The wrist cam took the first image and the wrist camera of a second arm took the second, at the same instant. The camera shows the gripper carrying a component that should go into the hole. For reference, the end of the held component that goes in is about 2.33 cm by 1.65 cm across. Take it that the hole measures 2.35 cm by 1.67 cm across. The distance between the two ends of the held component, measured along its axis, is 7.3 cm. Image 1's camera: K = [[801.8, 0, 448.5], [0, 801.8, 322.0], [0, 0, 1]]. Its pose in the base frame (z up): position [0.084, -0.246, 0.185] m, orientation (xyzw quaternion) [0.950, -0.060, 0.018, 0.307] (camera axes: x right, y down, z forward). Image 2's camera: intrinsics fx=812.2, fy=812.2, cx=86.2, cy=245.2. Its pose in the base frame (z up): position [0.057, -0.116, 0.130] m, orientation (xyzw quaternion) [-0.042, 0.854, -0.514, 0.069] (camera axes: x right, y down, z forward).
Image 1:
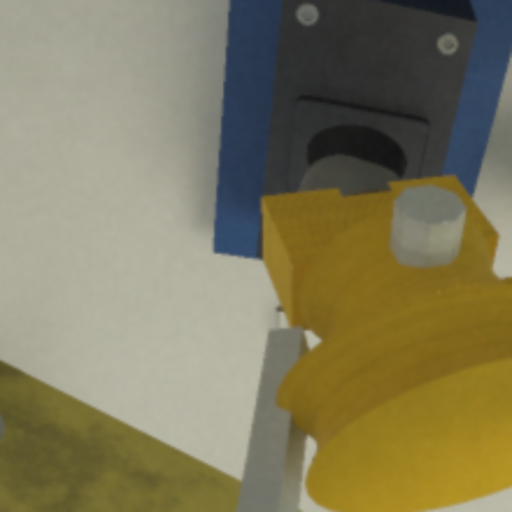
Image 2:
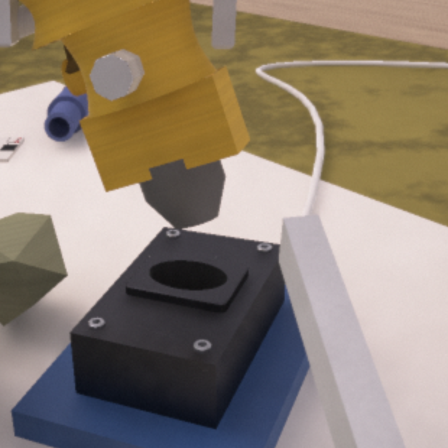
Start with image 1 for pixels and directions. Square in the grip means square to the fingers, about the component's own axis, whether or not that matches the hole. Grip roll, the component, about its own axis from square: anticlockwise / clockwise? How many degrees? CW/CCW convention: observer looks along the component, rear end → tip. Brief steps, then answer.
Across its tip, its midline runs from (305, 177) to (364, 171)
Square in the fingers, that would run from (306, 183) to (363, 165)
So it's rolled about 14° clockwise
Answer: 14° clockwise
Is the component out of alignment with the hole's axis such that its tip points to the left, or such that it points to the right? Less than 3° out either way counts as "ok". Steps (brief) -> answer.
Tip at (335, 174)
50 mm back along its center line: (425, 332)
If it were straight, that would be at (321, 311)
The difference has a component of 107.2 px to the right
At about 6.2 px/mm, that's 107.2 / 6.2 = 17.3 mm
Its rear end leans asin(17.3 / 50) = 20° that way, so its tip points to the left
Answer: left
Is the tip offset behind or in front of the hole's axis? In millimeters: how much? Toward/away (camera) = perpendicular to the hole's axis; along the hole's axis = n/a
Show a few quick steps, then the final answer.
Image 1: tip at (335, 174), hole at (356, 159)
Image 2: tip at (196, 221), hole at (187, 274)
Let g be the gap along the axis, d the offset away from image 1's camera, and s the offset to the right in image 1
s ≈ -4.4 mm
In image 1 it looks 3.4 mm out along the axis: 0.41 g + 0.91 d + 0.03 s = 3.4
In image 2 it looks 14.5 mm out along the axis: 0.87 g + 0.48 d + 0.14 s = 14.5
Solving: g = 20.3 mm, d = -5.3 mm
Answer: 5.3 mm in front
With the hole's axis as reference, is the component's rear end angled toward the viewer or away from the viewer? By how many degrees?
6° away
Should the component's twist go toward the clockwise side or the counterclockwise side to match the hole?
clockwise
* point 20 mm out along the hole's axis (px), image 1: (354, 198)
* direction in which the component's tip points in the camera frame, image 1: [-0.39, -0.65, 0.65]
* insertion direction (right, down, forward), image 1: [-0.07, -0.58, 0.81]
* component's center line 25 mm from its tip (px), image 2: (166, 135)
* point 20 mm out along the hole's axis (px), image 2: (186, 212)
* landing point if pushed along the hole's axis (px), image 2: (197, 285)
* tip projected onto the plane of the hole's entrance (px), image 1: (339, 135)
